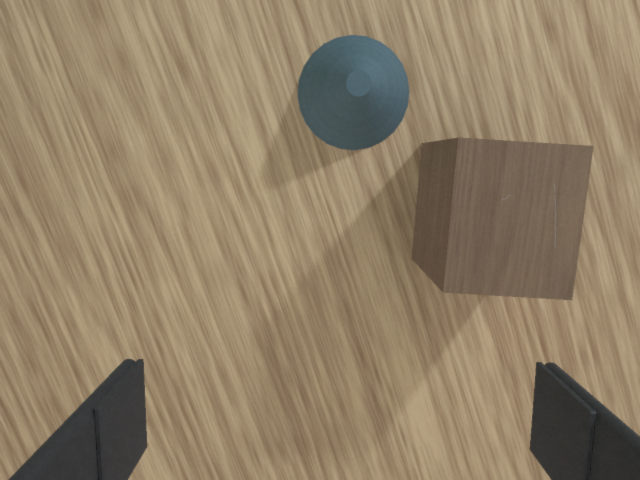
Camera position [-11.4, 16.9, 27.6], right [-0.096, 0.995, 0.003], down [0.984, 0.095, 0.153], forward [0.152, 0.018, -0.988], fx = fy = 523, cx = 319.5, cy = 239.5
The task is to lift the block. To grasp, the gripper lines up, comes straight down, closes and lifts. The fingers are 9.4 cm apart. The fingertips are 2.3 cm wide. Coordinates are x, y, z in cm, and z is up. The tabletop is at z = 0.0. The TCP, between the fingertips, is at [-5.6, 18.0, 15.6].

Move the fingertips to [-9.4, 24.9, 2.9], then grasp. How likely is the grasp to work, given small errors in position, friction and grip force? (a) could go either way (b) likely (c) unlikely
b

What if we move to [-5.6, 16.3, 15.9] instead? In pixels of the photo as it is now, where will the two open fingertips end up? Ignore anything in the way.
[72, 401] and [467, 404]
